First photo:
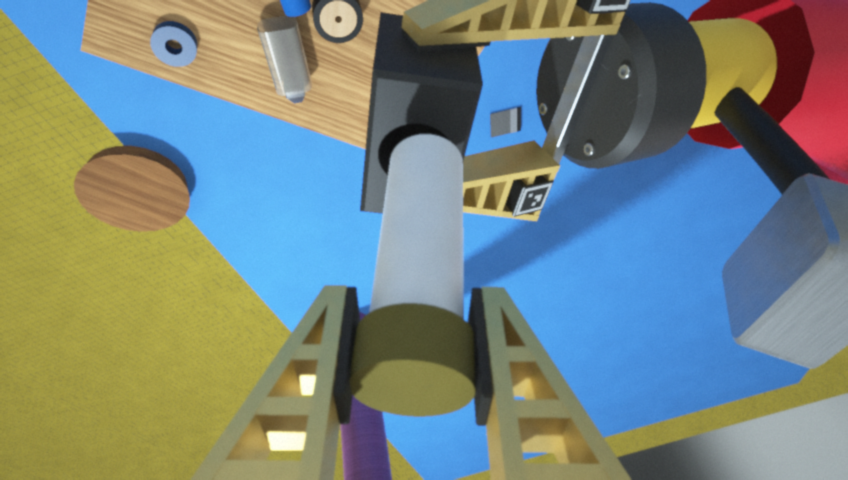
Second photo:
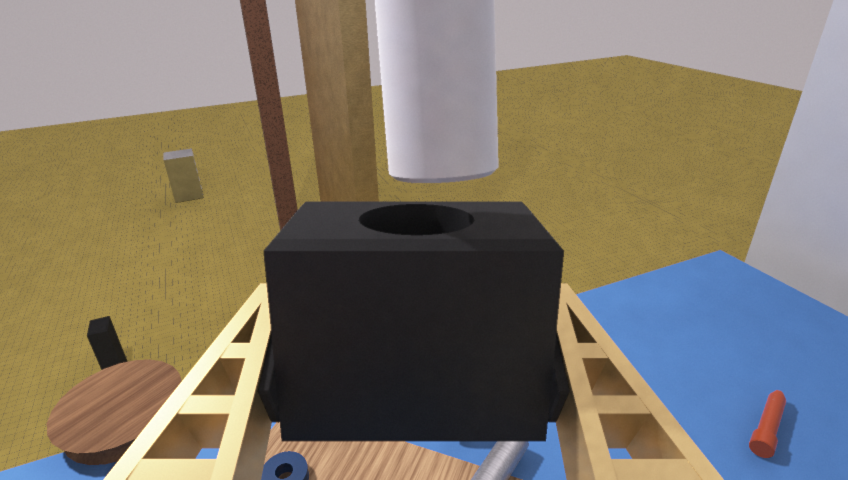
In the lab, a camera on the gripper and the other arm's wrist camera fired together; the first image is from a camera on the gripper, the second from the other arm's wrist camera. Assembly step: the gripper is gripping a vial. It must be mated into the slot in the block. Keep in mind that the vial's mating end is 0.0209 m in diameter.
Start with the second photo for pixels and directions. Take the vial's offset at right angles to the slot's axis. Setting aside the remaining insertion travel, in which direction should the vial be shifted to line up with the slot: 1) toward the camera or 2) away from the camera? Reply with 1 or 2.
2
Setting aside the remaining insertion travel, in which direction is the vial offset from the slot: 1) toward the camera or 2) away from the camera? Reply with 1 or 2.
1
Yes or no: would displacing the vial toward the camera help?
No
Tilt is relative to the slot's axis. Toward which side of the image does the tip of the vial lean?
Right
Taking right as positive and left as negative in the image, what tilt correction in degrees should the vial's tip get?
-4°
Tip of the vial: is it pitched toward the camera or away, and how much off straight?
Toward, 2°
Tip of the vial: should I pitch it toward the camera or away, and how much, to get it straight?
Away, 2°
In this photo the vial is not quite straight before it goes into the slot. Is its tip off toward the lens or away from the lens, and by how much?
Toward the lens, 2°
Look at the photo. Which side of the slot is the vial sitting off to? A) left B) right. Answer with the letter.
B
